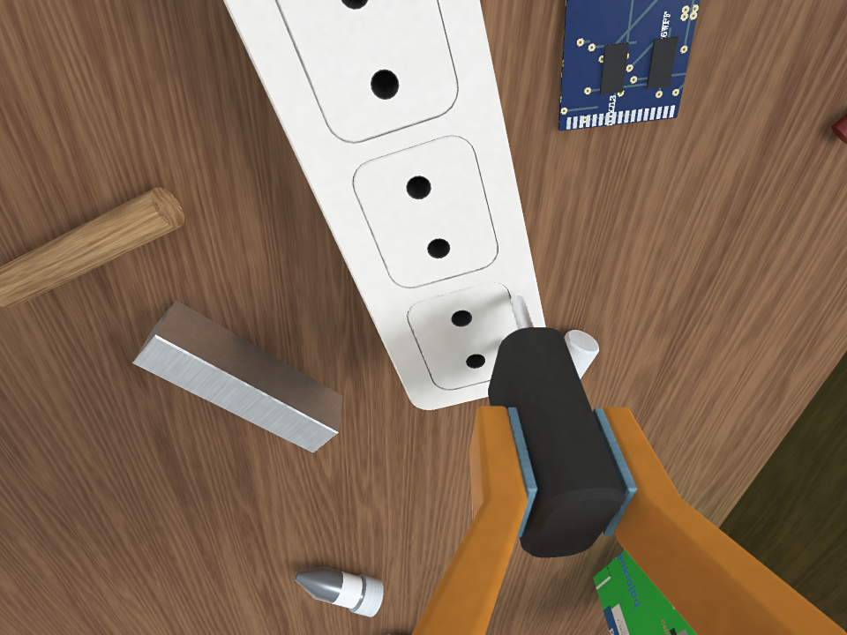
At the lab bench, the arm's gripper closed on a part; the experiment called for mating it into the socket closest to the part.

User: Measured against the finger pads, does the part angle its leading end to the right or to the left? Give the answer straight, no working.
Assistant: left
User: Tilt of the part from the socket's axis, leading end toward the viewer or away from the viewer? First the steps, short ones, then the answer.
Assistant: Leading end at (510, 322)
50 mm back along its center line: (554, 469)
If it were straight, that would be at (549, 454)
The difference has a component of 17.9 px away from the viewer
At about 2.53 px/mm, that's 17.9 / 2.53 = 7.1 mm
Its back end leans asin(7.1 / 50) = 8° that way, so its leading end points toward the viewer
Answer: toward
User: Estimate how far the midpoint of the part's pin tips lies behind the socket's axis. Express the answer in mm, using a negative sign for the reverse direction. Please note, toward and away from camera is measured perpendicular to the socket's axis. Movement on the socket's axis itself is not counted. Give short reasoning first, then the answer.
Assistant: Leading end at (510, 322), socket at (468, 340)
Gap along the axis ≈ 1.6 mm
Pushed straight in, it lands at (509, 318)
Its miss has a component of 12.0 px toward the viewer
Scale that way ≈ 2.41 px/mm
Offset = 12.0 / 2.41 = 5.0 mm
Answer: -5.0
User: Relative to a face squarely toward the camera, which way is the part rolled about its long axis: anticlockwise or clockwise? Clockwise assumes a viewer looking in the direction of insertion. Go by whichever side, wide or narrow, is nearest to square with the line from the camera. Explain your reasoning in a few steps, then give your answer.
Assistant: Across its leading end, its midline runs from (504, 322) to (517, 322)
Square to the camera, that would run from (504, 324) to (517, 320)
So it's rolled about 22° clockwise
Answer: clockwise
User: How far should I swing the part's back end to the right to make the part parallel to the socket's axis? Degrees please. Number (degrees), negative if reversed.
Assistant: 0
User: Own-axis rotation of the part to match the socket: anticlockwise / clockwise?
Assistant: anticlockwise
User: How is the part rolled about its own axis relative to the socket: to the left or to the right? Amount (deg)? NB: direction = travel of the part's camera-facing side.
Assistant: 20° right
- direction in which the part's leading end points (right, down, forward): [-0.09, -0.70, 0.70]
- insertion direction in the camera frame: [-0.05, -0.60, 0.80]
